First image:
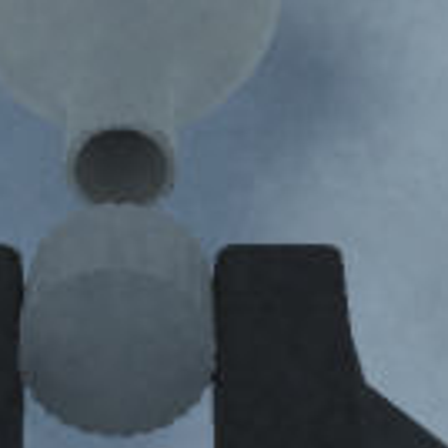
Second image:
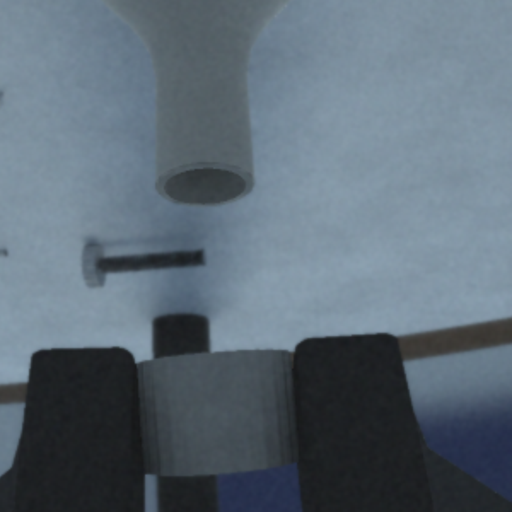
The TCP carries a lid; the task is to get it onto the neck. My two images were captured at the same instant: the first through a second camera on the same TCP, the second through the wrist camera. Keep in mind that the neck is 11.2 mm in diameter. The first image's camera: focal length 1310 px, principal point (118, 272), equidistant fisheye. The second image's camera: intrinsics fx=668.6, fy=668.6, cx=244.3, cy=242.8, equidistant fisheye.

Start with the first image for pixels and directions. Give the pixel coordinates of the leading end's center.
(120, 285)

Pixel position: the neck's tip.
(121, 169)

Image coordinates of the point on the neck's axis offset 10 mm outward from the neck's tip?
(121, 226)

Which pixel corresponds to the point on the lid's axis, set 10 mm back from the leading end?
(116, 348)

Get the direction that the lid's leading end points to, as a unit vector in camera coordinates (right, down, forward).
[0.03, -0.48, 0.87]

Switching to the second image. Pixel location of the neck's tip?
(205, 187)

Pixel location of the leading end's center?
(213, 359)

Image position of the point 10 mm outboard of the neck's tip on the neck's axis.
(208, 272)

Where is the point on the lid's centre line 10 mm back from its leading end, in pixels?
(221, 456)

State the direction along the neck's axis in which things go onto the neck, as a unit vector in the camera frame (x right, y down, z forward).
[-0.06, -0.93, 0.36]

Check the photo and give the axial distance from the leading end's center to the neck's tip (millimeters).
19 mm

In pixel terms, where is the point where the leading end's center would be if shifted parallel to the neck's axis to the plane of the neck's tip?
(205, 187)

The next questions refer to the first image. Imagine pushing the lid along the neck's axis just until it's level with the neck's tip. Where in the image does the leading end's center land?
(120, 169)

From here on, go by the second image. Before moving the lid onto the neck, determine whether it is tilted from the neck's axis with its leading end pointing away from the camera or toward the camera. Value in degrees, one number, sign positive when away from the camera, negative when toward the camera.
-6

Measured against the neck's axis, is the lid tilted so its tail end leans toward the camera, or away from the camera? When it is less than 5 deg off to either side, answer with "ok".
Away

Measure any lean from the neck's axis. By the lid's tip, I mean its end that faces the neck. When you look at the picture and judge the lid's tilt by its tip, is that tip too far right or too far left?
The tip is too far left.

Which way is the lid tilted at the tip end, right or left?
Left

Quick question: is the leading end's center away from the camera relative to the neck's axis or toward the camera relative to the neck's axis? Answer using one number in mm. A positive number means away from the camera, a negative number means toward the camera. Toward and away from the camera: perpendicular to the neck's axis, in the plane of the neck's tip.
0
